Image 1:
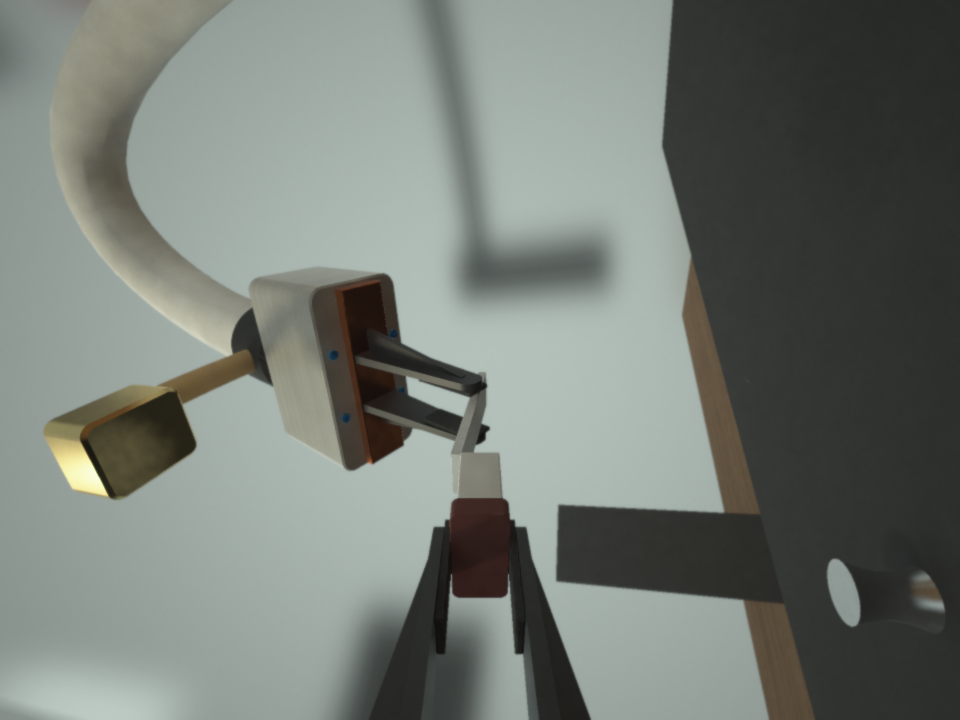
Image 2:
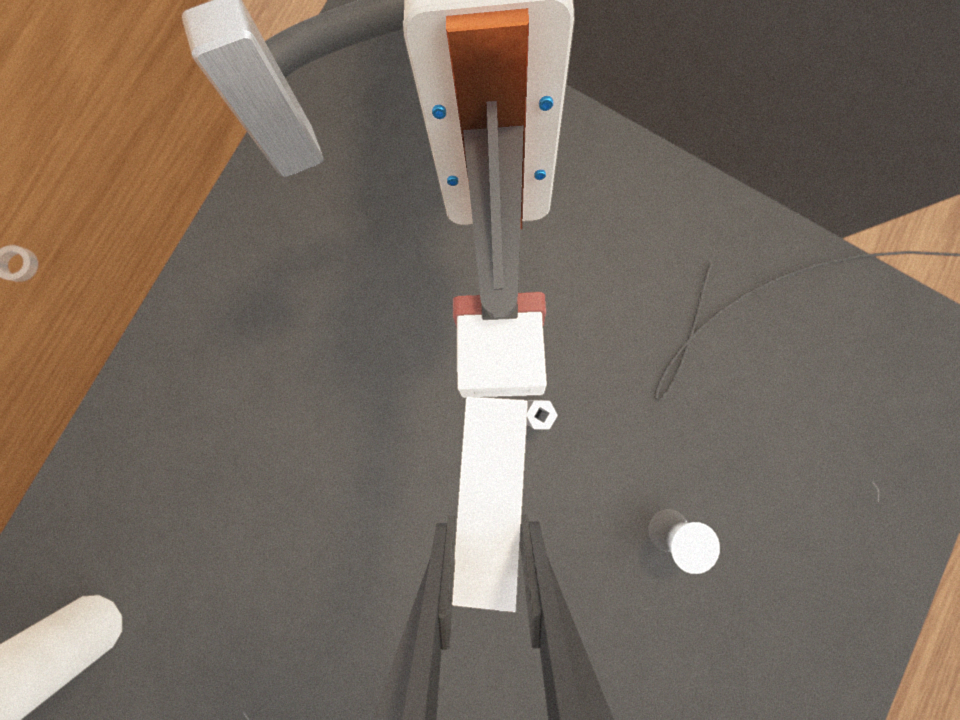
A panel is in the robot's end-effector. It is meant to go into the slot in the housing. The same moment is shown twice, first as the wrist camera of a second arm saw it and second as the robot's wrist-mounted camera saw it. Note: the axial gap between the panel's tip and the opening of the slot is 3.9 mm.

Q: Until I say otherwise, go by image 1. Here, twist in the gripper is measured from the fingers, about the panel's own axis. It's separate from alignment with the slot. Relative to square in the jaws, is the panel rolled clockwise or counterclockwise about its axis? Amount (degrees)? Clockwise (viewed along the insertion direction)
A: Counterclockwise, 4°
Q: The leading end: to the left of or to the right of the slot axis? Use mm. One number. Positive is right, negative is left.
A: -8.0
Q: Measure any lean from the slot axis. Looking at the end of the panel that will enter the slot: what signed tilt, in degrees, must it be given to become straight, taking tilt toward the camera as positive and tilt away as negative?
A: 6°
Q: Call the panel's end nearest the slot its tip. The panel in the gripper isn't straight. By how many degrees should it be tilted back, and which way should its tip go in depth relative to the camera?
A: 6°, tip toward the camera
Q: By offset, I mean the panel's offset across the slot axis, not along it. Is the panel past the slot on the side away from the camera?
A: No
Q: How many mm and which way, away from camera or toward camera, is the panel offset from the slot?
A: 1.0 mm toward the camera.
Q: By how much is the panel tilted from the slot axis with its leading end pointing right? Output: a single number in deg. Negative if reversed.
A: -9
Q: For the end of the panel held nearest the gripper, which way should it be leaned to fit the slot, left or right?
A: left
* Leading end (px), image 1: x=456, y=474
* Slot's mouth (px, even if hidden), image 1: x=479, y=485
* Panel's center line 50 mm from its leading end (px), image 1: x=480, y=396
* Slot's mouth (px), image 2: x=502, y=392
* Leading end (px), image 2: x=497, y=399
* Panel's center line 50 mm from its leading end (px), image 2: x=485, y=579
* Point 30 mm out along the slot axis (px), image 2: x=505, y=492
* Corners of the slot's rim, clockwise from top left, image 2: x=473, y=391, x=530, y=389, x=530, y=392, x=474, y=394
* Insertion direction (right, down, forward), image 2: [-0.02, -0.95, 0.30]
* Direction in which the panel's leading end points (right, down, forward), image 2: [0.07, -0.99, 0.13]
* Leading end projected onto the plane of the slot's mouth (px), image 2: x=496, y=386
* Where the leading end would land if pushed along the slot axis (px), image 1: x=455, y=482
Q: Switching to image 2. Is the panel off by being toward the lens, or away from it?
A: Toward the lens, 7.9 mm.
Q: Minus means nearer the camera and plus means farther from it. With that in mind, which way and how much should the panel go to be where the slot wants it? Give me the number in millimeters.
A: +7.9 mm
